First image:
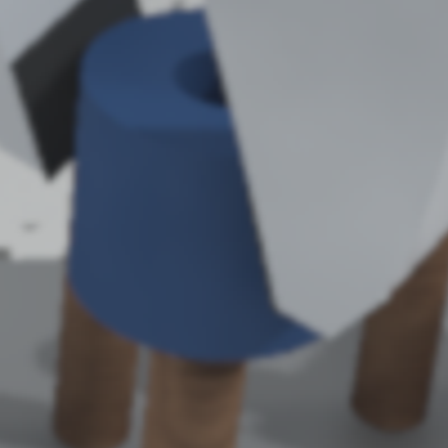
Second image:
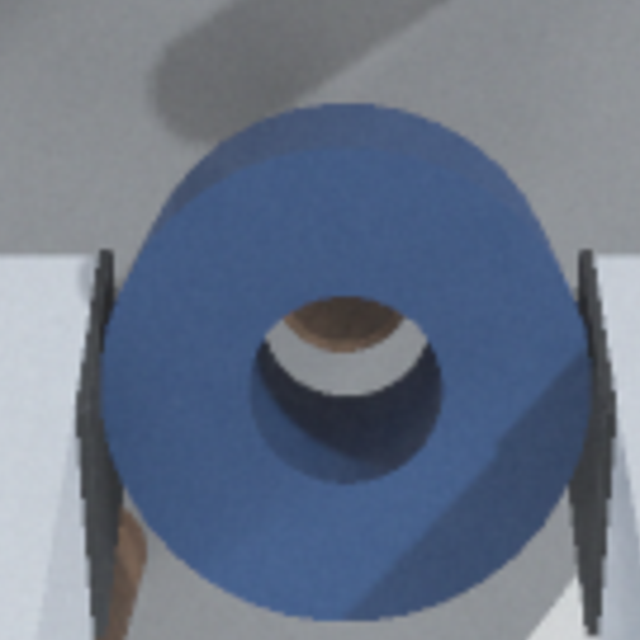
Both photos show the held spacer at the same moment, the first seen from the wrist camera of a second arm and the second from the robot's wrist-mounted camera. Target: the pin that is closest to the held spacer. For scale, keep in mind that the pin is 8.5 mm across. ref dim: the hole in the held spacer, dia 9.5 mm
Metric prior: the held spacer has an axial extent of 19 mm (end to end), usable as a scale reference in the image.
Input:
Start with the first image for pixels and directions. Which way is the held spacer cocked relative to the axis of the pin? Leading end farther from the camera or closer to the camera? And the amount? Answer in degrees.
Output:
0°
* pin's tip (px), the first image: (200, 340)
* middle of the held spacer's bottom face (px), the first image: (208, 277)
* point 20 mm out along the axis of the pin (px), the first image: (224, 143)
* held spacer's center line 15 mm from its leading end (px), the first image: (225, 125)
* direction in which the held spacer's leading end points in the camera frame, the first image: [-0.06, 0.86, 0.50]
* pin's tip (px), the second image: (343, 286)
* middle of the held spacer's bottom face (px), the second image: (346, 314)
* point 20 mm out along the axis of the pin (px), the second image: (342, 357)
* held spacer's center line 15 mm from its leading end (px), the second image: (346, 371)
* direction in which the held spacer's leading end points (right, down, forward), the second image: [0.00, -0.25, 0.97]
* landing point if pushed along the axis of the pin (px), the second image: (346, 291)
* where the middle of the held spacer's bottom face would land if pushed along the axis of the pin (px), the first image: (200, 343)
